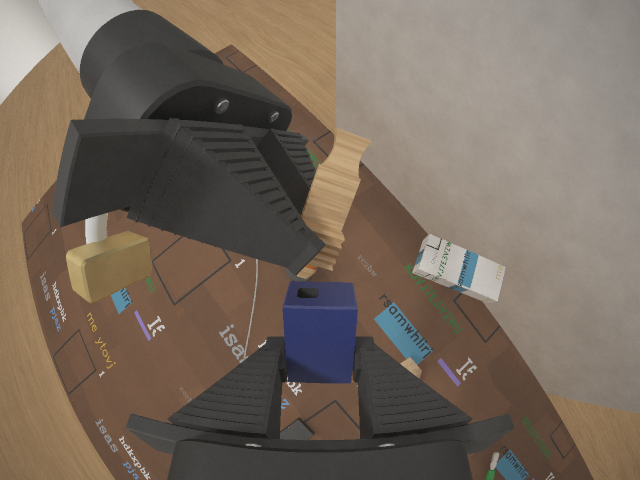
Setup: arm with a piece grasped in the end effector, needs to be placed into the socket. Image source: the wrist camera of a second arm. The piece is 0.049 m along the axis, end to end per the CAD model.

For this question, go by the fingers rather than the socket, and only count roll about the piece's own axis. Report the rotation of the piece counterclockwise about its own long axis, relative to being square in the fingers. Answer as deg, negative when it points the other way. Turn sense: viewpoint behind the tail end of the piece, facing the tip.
20
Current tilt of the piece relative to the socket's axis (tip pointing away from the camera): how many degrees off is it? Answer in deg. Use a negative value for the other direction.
-1
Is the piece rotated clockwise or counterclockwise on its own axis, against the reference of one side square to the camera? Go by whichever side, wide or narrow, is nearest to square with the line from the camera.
counterclockwise
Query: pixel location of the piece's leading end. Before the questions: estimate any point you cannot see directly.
[302, 275]
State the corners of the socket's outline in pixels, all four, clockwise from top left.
[298, 287], [318, 288], [318, 298], [296, 297]
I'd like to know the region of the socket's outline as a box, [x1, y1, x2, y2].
[296, 287, 318, 298]
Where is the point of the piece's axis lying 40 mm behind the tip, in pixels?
[342, 162]
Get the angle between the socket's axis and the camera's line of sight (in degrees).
61°
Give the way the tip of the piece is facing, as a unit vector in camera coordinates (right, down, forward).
[-0.33, 0.90, 0.27]
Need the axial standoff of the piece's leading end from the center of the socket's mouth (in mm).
7 mm
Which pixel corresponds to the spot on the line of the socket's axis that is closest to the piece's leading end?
[307, 274]
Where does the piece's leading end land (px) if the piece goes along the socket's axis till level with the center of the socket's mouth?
[302, 293]
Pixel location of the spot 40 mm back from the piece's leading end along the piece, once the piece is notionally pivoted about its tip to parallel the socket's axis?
[300, 155]
